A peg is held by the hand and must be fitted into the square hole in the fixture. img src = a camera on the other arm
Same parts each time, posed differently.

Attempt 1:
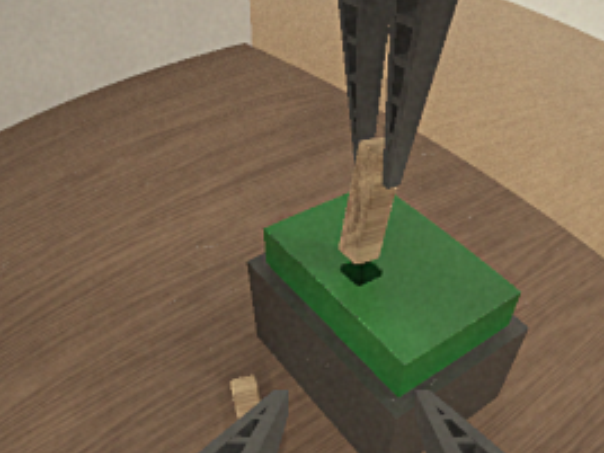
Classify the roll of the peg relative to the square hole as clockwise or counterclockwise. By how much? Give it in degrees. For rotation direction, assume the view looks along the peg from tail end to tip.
1° clockwise
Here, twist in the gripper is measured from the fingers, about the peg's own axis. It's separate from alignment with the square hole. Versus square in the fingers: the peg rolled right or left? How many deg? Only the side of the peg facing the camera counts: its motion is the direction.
0°
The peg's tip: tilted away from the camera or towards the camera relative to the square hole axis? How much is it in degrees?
6° towards
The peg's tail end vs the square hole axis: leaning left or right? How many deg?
7° right
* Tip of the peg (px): x=358, y=252
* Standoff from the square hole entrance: 6.9 mm

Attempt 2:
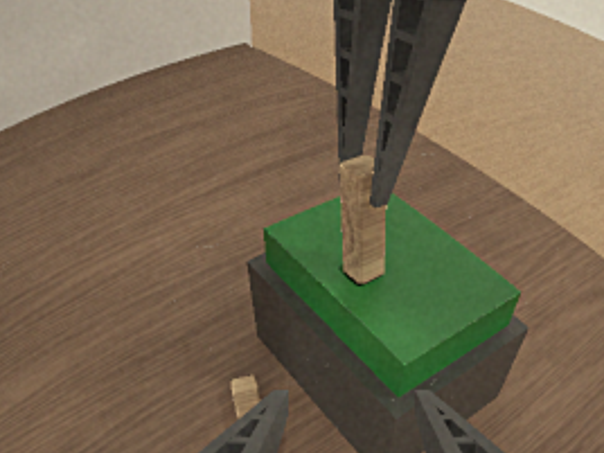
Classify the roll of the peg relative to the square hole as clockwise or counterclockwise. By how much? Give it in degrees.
2° clockwise
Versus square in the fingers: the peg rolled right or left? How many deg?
2° left
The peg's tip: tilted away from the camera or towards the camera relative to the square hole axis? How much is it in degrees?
5° towards
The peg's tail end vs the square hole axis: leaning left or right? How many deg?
4° left
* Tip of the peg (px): x=363, y=271
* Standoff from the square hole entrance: 0.9 mm

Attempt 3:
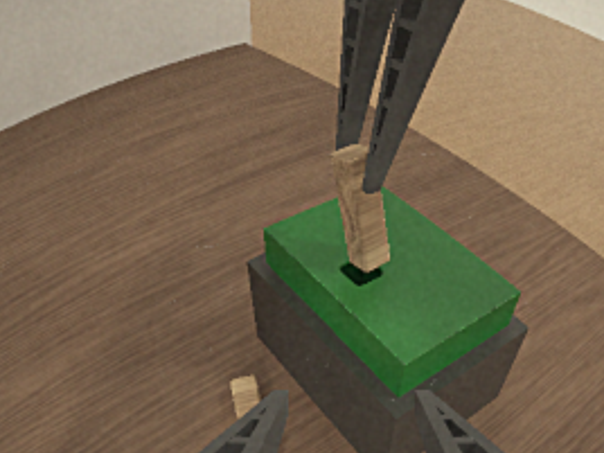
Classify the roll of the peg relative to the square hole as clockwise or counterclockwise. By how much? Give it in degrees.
2° clockwise
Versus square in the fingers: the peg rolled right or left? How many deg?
4° right
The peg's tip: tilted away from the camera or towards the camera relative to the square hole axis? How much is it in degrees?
8° towards
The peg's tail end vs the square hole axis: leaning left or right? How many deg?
11° left
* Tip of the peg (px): x=369, y=260
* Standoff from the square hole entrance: 3.1 mm

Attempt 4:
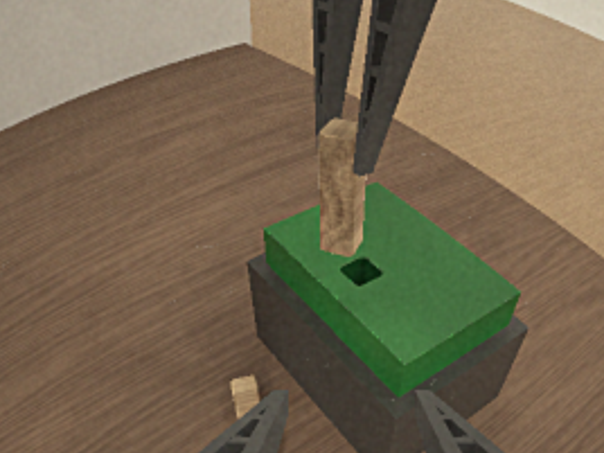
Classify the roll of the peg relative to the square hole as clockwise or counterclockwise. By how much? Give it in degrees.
31° counterclockwise
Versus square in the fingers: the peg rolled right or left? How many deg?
31° right
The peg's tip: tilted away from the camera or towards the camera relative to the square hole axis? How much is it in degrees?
1° towards
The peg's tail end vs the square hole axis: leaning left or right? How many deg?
1° left
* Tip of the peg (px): x=341, y=243
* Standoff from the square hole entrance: 23.3 mm

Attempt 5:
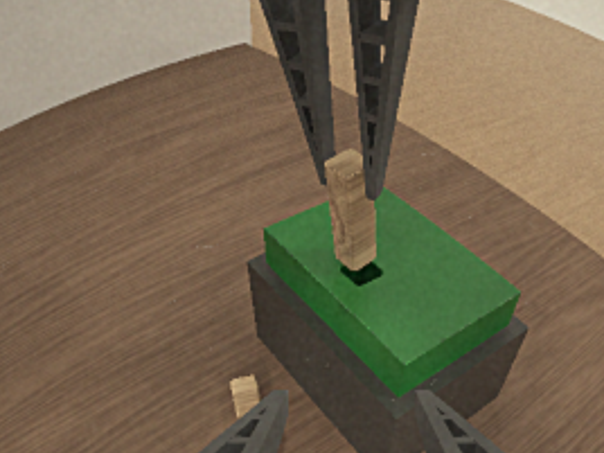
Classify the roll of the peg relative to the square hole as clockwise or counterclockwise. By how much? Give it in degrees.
3° counterclockwise
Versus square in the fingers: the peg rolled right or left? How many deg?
19° left
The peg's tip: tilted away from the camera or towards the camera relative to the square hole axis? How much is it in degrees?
6° away
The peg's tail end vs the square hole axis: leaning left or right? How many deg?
5° left
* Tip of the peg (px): x=355, y=256
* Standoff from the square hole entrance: 4.0 mm
